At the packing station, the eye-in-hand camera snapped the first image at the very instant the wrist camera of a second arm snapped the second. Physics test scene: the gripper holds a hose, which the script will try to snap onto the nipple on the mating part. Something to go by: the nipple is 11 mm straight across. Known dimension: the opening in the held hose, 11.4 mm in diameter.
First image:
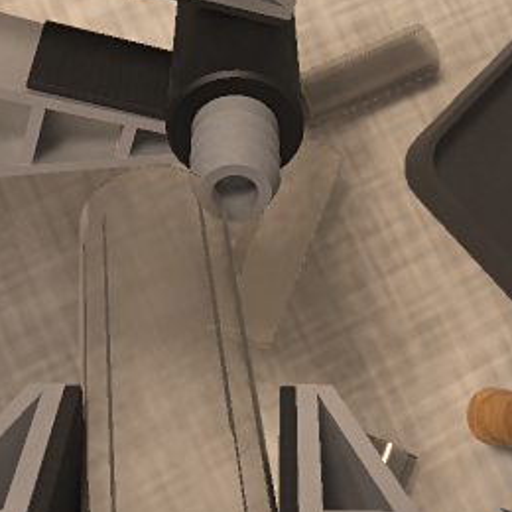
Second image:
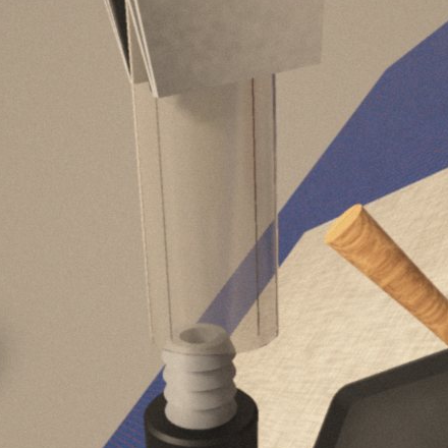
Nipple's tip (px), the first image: (235, 193)
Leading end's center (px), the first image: (153, 222)
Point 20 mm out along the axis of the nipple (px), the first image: (234, 318)
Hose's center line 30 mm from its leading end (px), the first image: (172, 438)
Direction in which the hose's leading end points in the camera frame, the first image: [-0.16, -0.53, 0.83]
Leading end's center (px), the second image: (215, 334)
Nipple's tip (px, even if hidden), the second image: (198, 335)
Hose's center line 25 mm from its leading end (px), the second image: (206, 133)
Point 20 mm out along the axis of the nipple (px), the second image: (192, 199)
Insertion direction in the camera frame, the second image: [0.00, 0.93, 0.37]
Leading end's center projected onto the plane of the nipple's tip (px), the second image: (216, 363)
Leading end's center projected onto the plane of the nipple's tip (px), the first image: (156, 198)

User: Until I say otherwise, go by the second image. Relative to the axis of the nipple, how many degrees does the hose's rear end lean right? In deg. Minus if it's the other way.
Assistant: -1

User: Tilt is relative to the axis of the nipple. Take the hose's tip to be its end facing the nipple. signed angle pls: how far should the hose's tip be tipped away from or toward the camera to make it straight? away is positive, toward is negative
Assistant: +7°

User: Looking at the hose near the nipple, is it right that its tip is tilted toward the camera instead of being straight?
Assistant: Yes

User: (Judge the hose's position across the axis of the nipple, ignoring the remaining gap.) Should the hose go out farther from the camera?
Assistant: Yes

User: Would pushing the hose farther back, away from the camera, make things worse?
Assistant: No
